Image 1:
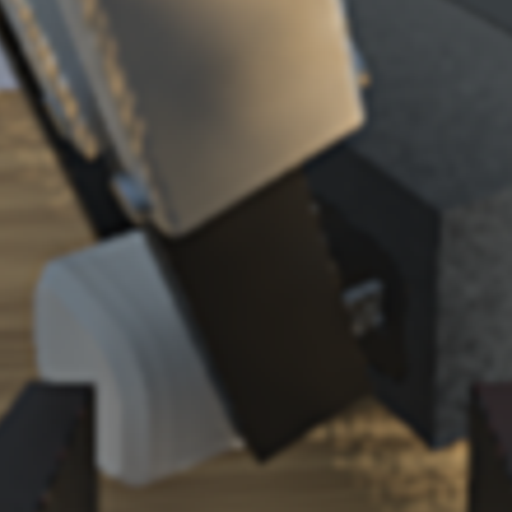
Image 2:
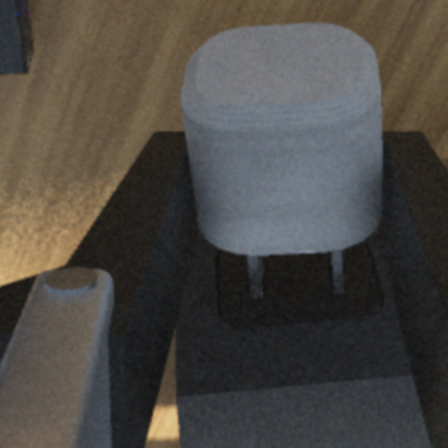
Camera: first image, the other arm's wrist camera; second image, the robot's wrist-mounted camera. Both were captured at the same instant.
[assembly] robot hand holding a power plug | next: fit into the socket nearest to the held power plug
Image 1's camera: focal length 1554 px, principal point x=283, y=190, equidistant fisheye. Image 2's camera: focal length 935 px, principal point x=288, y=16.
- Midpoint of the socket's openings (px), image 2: x=297, y=277
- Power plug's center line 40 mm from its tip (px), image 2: x=279, y=68
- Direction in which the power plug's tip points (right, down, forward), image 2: [0.07, 0.87, 0.48]
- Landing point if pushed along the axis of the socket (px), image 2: x=298, y=286
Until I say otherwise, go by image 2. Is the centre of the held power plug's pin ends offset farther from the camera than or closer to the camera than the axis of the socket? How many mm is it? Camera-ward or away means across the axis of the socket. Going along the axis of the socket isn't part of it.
Closer, 1.9 mm
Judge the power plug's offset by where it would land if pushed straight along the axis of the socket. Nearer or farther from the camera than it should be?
nearer
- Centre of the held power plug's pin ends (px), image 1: x=349, y=277
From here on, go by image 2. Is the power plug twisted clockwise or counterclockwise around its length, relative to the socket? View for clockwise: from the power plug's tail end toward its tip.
Clockwise
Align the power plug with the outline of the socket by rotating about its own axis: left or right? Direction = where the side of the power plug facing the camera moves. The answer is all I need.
Right
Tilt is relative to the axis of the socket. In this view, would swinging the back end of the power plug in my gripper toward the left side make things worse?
Yes
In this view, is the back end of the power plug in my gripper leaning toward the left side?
Yes
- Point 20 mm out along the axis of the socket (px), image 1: x=222, y=332
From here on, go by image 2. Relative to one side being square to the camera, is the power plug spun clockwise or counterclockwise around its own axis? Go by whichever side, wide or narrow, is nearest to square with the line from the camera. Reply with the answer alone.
Clockwise
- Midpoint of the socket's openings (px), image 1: x=353, y=287
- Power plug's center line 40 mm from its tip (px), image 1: x=84, y=377
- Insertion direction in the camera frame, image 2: [0.00, 0.89, 0.46]
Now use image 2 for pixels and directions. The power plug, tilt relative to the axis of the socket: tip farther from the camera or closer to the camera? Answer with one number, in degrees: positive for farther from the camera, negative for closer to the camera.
+1
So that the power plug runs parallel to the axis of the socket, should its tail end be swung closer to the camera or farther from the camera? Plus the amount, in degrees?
Farther, 1°
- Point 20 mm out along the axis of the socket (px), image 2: x=297, y=176
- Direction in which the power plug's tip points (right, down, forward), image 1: [0.83, -0.28, 0.49]
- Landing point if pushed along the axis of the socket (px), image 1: x=353, y=275
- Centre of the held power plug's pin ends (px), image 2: x=298, y=283
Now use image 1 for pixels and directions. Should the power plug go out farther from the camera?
Yes
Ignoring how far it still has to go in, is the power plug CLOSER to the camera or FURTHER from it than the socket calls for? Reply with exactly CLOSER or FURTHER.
CLOSER
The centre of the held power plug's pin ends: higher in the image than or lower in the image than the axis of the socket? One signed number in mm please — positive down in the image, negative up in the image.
-1.4
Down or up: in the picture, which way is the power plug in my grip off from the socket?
up
